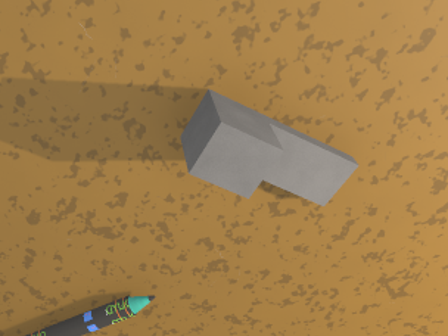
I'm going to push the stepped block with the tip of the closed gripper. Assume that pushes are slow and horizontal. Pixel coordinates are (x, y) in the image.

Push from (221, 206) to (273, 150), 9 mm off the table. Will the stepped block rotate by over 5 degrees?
Yes
